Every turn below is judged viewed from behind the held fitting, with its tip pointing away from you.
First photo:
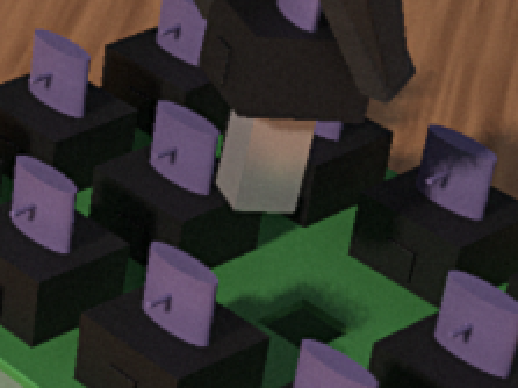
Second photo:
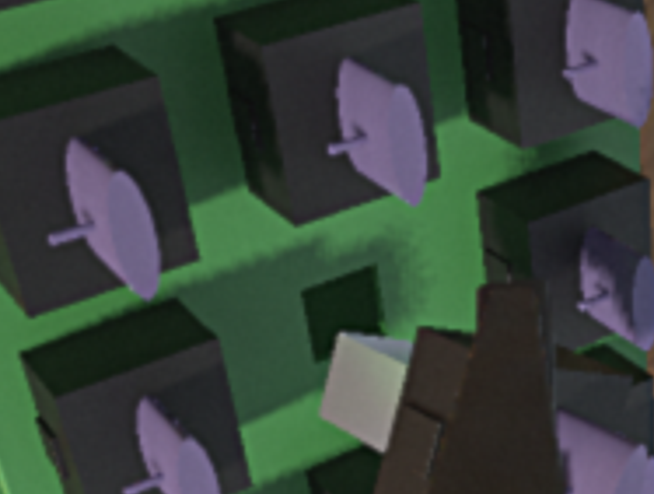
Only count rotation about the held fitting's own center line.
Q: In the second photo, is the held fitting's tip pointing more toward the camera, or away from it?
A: Away

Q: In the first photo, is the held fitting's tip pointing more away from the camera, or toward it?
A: Away

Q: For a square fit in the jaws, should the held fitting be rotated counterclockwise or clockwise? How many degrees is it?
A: Counterclockwise, 29 degrees

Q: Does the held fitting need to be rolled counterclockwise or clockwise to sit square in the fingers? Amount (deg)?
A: Counterclockwise, 29 degrees
